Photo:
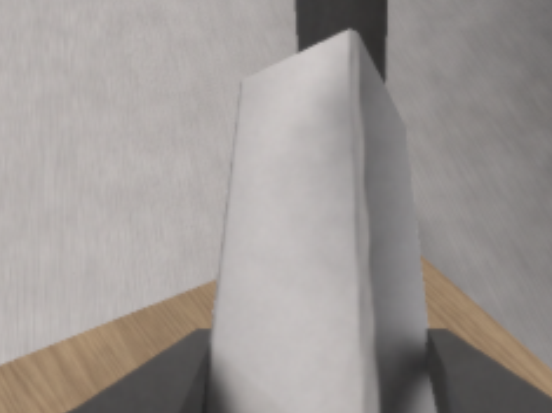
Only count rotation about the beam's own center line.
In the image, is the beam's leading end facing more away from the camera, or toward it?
away
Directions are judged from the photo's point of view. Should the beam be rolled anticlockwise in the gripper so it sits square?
no
